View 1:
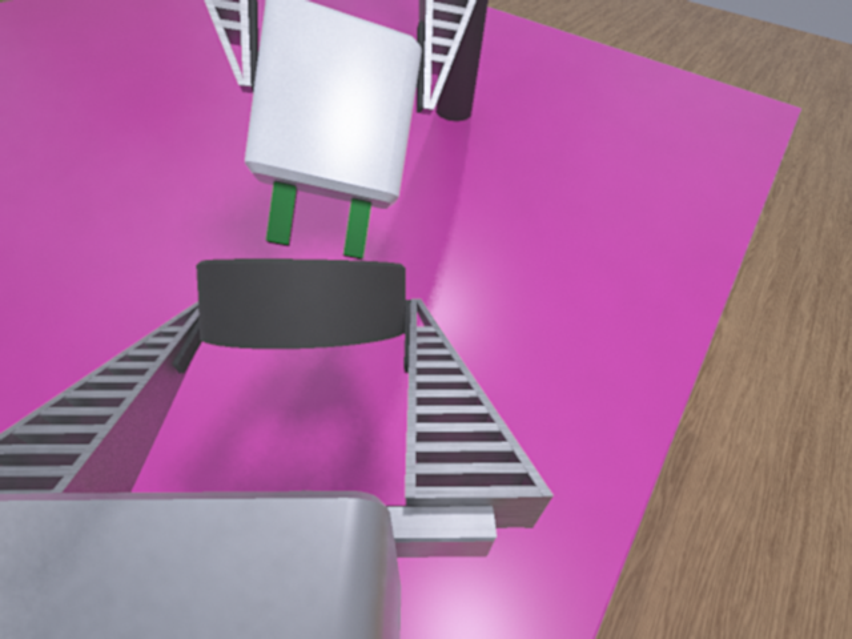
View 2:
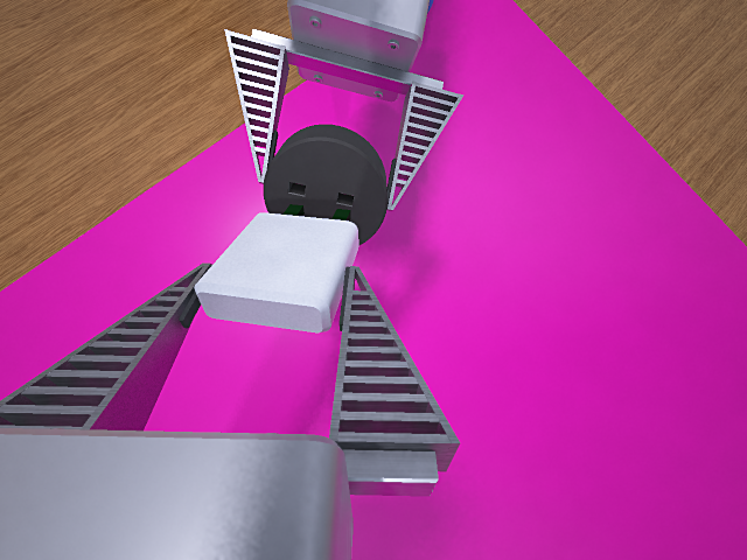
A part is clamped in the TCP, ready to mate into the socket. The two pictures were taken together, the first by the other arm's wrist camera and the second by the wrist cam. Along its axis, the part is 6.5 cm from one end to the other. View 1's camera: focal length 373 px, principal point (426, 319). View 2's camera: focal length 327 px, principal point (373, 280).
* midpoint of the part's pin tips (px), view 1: (316, 251)
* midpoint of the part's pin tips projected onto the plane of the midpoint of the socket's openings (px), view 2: (321, 206)

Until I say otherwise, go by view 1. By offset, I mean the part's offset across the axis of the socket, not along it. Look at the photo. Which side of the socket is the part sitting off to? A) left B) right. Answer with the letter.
B

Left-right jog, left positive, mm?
1 mm

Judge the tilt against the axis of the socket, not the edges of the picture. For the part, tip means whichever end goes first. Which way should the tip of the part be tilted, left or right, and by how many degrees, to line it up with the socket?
Right, 9 degrees

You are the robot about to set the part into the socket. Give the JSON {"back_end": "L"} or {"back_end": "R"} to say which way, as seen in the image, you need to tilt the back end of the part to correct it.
{"back_end": "L"}

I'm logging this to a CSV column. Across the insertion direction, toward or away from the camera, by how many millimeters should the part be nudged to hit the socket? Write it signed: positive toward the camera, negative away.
6
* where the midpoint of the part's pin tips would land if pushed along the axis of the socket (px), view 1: (316, 263)
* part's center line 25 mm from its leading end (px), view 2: (302, 240)
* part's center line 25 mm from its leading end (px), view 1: (328, 168)
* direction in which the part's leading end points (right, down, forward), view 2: [0.16, -0.64, 0.75]
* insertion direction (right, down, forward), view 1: [0.00, 0.99, 0.11]
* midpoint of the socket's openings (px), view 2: (321, 194)
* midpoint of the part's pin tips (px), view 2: (320, 210)
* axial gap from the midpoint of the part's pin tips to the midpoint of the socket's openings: 4 mm
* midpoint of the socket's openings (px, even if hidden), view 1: (313, 262)

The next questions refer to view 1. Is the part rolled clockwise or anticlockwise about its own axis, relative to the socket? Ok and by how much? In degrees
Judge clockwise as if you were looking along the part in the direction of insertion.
12 degrees anticlockwise

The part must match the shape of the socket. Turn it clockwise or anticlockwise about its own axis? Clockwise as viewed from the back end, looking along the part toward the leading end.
clockwise
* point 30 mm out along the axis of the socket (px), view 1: (310, 154)

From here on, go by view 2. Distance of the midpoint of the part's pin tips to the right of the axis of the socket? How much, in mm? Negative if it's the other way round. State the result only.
2

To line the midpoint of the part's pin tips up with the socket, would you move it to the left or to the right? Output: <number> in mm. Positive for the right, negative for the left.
-2

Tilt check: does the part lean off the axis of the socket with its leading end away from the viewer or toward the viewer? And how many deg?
4 degrees toward

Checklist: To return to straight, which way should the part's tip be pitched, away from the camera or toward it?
The tip should be pitched 4° away from the camera.

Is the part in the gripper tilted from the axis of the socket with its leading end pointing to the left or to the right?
right

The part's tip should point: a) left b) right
a
